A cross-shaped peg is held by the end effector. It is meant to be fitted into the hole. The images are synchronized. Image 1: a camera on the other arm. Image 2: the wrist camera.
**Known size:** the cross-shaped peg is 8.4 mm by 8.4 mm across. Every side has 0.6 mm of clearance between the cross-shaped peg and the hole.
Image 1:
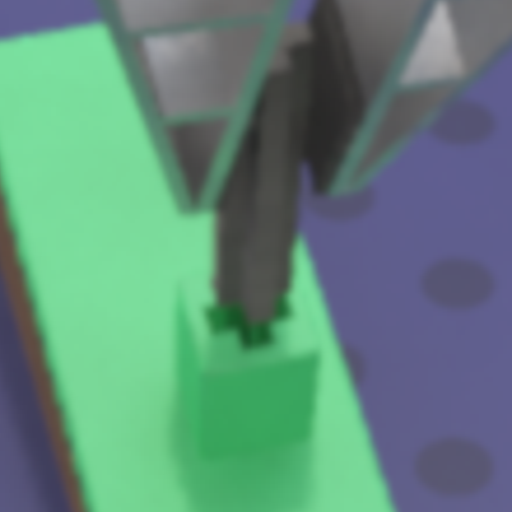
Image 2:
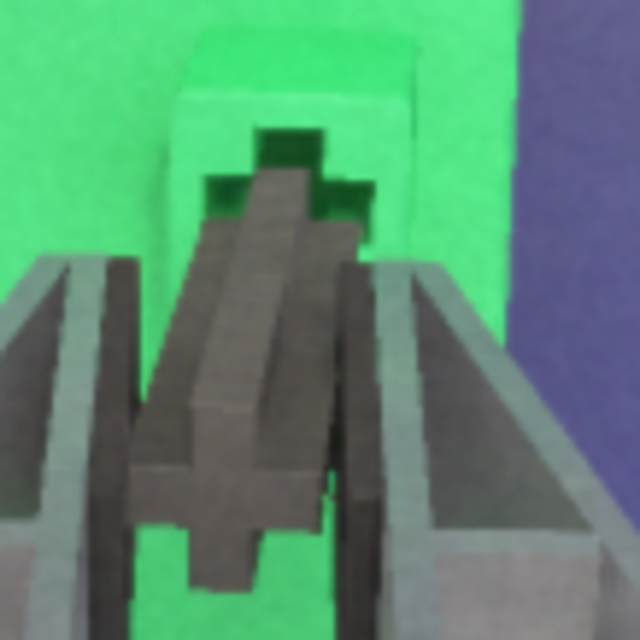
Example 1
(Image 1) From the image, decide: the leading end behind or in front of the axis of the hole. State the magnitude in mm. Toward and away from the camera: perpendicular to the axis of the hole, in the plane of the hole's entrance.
in front, 0.5 mm

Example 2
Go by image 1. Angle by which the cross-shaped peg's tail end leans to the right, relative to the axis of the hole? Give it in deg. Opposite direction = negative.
0
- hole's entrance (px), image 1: (248, 312)
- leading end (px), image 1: (251, 290)
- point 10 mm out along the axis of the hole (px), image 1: (252, 258)
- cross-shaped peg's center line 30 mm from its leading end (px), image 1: (262, 114)
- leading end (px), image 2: (281, 243)
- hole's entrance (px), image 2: (287, 211)
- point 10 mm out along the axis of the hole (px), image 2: (275, 258)
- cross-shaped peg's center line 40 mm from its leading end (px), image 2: (224, 486)
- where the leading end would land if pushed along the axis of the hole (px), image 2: (287, 220)
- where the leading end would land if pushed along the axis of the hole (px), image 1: (250, 316)
